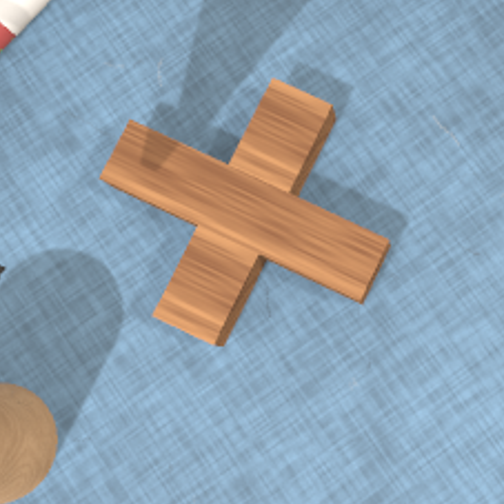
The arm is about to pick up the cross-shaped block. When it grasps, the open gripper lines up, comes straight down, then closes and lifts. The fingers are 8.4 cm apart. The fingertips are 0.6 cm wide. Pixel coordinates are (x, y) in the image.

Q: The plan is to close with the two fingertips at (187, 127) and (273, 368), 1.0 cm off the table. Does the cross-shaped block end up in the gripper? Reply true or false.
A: true
